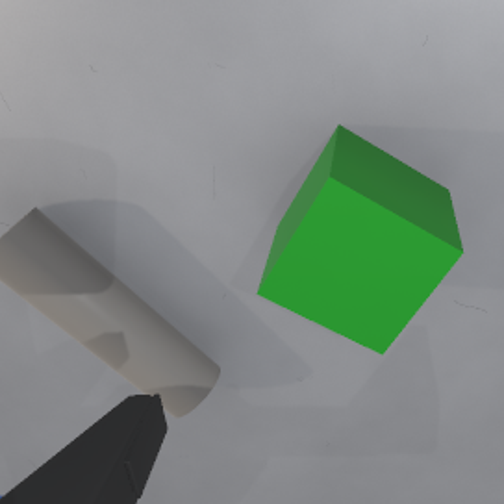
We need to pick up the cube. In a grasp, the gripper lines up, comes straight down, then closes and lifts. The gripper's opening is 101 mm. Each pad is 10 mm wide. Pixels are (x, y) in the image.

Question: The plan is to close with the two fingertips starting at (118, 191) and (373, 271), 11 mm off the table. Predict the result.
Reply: A finger hits the cube on the way in.
